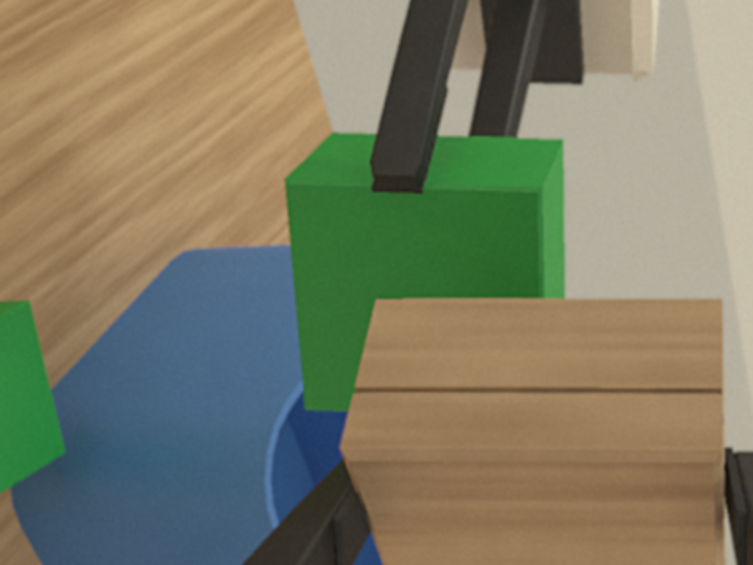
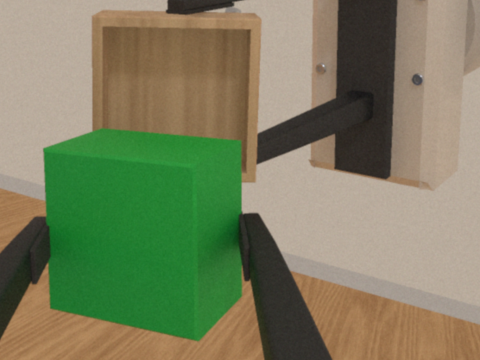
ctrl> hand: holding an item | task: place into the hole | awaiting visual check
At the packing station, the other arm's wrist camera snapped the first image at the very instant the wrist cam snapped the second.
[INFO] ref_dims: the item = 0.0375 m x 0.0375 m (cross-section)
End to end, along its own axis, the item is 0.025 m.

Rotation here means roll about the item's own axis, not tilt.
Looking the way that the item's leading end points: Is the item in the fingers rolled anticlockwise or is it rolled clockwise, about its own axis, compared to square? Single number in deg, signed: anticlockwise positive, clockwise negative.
0
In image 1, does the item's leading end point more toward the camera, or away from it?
Toward
